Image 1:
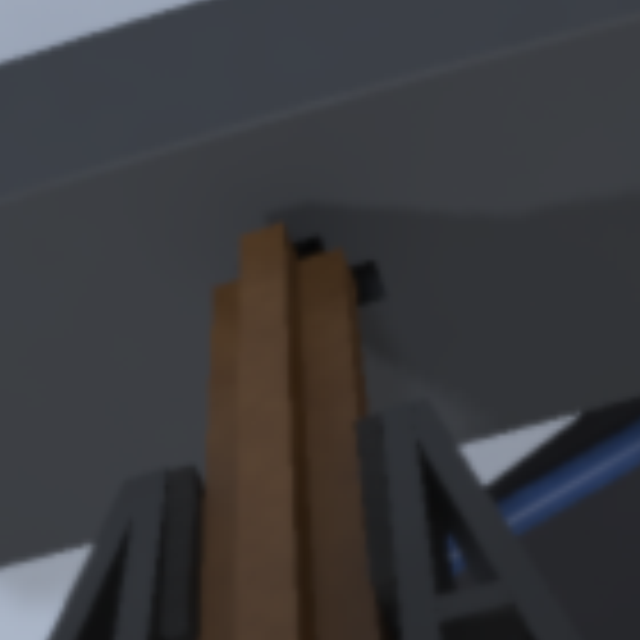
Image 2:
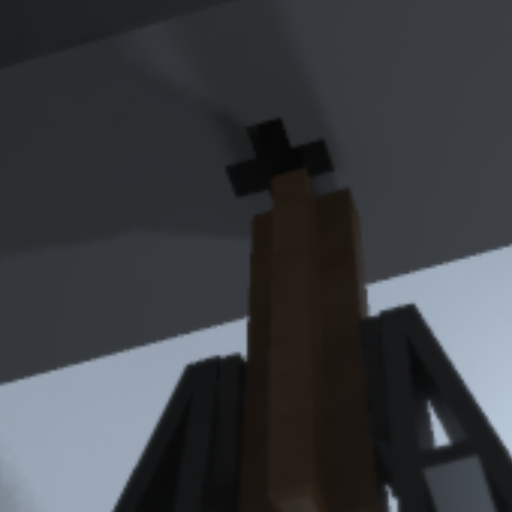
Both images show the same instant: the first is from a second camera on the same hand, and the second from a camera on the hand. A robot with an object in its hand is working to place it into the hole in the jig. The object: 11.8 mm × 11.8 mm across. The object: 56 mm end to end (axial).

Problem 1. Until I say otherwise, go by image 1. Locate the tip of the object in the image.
[284, 282]
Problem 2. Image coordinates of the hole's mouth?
[316, 297]
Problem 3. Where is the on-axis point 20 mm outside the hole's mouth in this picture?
[327, 425]
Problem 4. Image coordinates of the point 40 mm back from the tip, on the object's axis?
[293, 566]
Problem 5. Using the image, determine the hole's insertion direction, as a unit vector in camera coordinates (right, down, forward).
[-0.10, -0.58, 0.81]
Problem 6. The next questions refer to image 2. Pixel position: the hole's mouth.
[279, 168]
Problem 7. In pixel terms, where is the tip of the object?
[305, 212]
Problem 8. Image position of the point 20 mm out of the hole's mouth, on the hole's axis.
[276, 247]
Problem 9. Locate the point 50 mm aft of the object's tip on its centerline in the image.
[314, 497]
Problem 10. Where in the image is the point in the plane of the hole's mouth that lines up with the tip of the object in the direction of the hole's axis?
[305, 198]
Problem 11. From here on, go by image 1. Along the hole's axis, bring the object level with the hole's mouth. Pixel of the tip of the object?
[283, 260]
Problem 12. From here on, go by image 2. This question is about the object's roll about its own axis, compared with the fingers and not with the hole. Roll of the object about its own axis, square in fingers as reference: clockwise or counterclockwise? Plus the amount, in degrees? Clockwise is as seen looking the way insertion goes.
counterclockwise, 1°
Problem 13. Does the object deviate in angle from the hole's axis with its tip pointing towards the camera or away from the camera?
towards
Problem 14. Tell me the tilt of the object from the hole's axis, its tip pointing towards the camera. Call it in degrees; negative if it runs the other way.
2
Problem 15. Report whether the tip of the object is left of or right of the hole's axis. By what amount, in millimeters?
right, 3.1 mm
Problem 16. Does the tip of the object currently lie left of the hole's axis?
no
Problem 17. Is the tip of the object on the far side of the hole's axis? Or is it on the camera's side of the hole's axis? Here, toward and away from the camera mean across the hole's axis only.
far side
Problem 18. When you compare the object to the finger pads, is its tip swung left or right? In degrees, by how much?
0°
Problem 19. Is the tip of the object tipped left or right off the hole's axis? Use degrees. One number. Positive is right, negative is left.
-1
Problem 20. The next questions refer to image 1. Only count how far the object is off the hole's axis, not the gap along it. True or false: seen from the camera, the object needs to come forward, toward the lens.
False
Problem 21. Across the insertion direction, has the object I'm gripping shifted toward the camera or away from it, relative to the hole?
It has shifted toward the camera.
